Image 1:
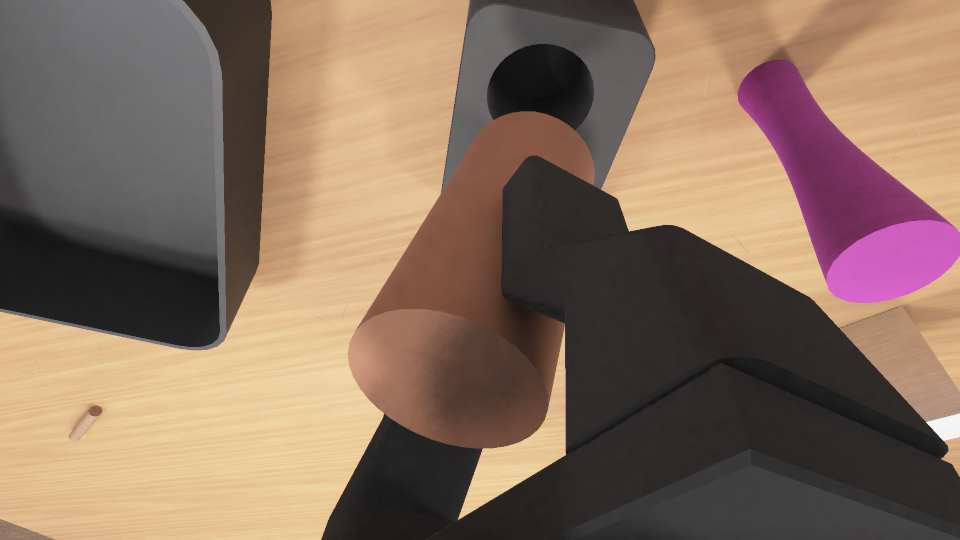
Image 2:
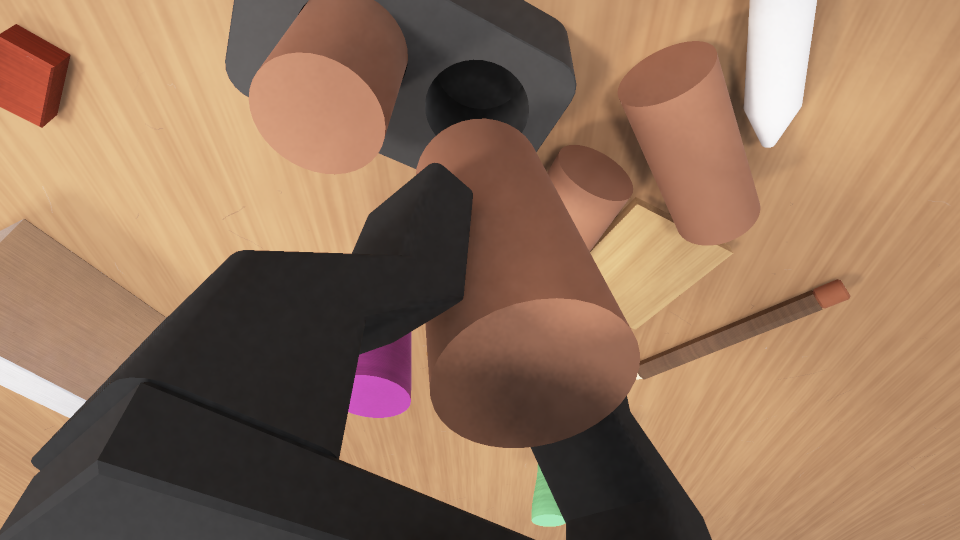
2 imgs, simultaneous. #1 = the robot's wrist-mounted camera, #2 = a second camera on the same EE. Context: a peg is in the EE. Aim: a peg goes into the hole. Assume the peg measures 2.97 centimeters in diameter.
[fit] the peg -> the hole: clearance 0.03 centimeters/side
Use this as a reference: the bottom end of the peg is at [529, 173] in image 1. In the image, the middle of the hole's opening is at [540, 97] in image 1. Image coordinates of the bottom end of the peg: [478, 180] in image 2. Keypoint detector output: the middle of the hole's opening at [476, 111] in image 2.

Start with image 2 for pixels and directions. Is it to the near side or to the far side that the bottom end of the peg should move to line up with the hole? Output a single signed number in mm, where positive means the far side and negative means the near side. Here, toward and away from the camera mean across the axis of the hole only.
4
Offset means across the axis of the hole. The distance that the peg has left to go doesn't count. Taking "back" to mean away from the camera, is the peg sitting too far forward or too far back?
too far forward
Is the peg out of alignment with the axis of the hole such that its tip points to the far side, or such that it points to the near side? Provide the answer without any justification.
far side
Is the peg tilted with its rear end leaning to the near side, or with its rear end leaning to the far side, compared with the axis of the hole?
near side
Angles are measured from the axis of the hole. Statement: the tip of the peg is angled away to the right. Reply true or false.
false
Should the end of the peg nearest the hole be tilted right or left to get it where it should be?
right
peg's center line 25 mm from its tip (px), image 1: [505, 233]
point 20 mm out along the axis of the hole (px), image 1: [542, 135]
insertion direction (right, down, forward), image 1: [0.03, -0.73, 0.69]
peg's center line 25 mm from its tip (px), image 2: [494, 236]
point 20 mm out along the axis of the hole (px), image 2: [473, 149]
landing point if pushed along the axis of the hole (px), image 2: [484, 100]
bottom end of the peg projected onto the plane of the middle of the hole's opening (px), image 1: [526, 93]
